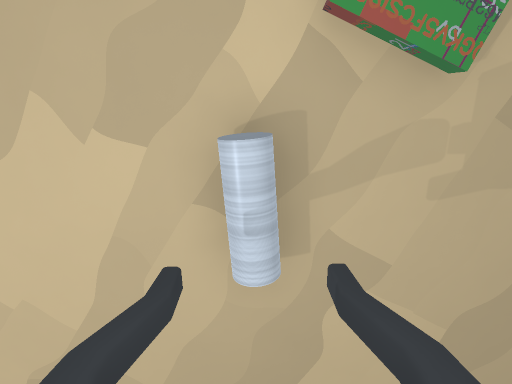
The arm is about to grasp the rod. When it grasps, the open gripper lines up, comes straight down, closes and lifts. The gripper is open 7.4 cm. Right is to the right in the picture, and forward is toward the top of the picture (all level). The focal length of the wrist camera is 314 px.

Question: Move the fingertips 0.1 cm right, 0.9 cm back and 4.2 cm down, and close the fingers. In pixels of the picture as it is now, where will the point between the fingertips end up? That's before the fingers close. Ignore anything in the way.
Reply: (255, 253)

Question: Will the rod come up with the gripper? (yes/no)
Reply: no
